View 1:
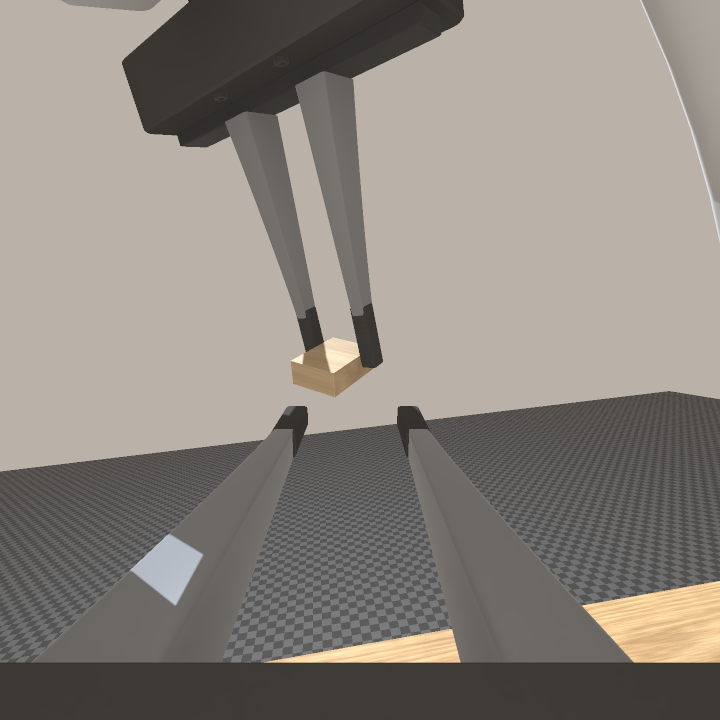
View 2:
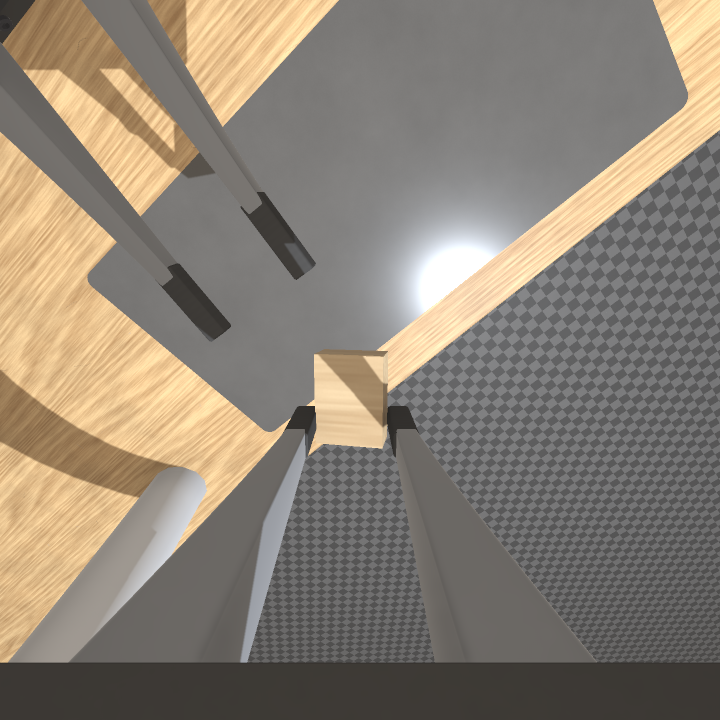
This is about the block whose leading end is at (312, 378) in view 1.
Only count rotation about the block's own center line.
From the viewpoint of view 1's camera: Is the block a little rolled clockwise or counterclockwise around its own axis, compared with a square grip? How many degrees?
Clockwise, 12°
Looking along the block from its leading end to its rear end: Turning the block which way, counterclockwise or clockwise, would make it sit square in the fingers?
Counterclockwise
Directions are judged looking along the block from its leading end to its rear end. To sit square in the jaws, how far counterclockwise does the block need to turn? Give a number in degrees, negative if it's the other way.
+12
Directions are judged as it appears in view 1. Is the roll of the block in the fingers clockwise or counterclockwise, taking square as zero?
Clockwise
